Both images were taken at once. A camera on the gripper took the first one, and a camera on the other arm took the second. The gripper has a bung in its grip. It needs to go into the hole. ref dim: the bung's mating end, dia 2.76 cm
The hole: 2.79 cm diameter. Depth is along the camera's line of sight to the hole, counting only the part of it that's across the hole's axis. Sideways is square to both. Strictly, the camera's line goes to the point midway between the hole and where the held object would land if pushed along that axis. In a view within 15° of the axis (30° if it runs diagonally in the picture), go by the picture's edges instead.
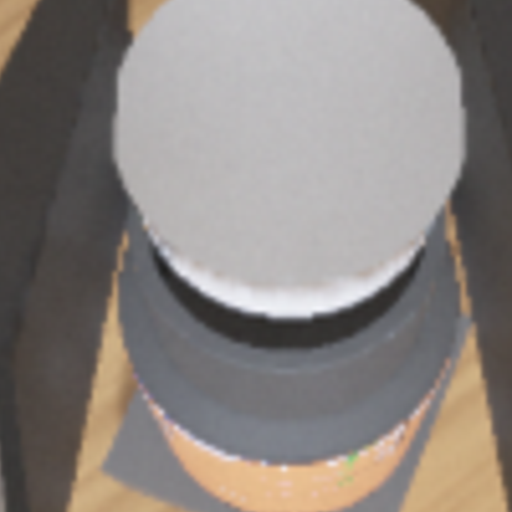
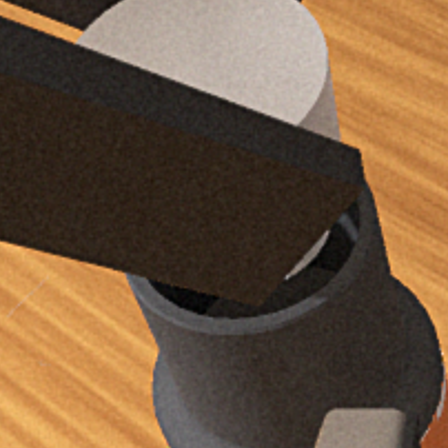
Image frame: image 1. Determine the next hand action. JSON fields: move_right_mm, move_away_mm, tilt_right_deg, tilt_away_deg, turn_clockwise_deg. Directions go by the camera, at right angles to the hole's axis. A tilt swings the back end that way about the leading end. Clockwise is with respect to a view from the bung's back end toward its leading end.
{"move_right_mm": -0.1, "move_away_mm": 0.0, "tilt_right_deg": 0, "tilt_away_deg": 0, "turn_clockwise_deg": 0}

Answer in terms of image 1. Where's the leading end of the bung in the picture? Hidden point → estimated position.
(288, 211)

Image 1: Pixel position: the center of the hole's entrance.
(287, 215)

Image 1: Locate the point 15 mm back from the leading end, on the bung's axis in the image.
(289, 160)

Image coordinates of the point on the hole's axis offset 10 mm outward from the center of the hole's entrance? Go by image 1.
(286, 182)

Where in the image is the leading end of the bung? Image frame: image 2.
(246, 222)

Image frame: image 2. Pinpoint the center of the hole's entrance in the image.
(248, 227)

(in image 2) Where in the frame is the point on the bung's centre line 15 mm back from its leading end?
(218, 140)

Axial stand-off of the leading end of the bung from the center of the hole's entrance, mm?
1.2 mm

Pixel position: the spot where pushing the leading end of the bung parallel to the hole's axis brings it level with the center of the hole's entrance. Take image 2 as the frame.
(248, 228)

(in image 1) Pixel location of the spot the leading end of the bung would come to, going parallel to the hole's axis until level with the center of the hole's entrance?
(288, 215)
